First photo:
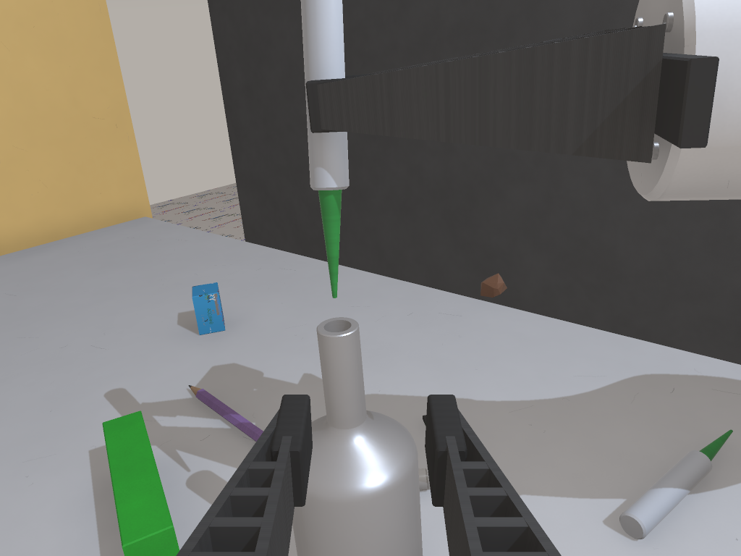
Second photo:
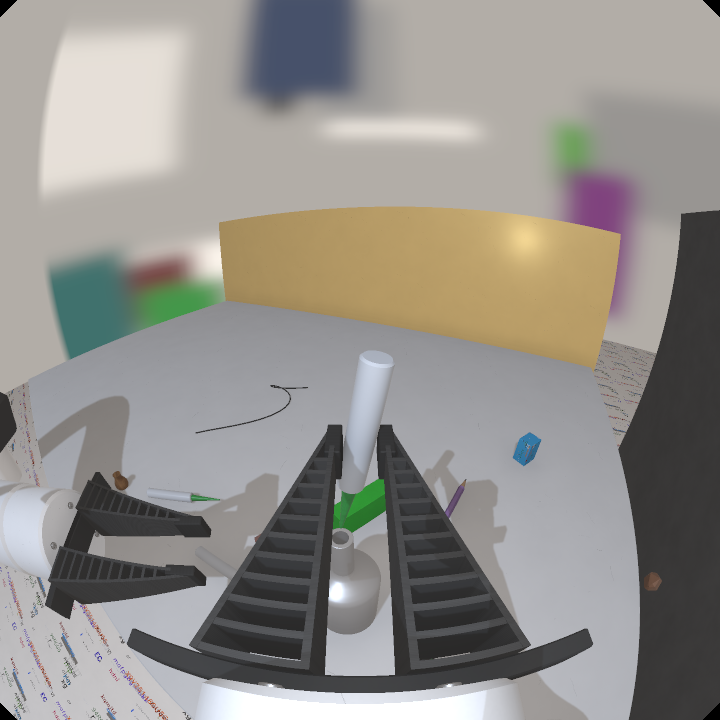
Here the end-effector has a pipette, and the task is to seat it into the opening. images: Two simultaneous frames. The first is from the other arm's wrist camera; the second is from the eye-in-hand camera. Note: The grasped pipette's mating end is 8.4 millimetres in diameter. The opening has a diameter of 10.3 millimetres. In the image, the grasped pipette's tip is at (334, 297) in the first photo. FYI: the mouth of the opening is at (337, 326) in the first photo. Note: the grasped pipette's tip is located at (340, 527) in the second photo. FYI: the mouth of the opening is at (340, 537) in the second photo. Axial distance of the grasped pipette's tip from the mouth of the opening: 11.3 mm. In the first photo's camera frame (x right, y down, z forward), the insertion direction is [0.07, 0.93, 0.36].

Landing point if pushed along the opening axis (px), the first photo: (337, 325)
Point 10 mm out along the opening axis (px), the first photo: (335, 301)
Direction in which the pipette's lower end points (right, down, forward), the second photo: [-0.16, 0.89, 0.42]
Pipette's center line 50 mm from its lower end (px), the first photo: (328, 158)
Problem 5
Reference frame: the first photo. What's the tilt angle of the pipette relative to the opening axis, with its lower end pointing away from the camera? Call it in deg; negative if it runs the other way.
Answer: -8.8
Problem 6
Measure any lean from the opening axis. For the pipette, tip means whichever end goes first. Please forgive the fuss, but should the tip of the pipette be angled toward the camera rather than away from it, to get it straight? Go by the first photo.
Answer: No
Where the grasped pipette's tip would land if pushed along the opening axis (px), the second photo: (341, 537)
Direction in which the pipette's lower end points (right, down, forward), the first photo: [0.03, 0.98, 0.21]
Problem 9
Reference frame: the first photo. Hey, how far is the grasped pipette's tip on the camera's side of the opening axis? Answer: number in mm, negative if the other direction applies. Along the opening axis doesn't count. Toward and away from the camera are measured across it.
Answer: -0.7
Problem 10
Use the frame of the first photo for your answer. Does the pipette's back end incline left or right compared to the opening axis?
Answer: Right
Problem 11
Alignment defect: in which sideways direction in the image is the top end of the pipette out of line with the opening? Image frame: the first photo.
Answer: Right
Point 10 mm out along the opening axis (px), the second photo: (339, 528)
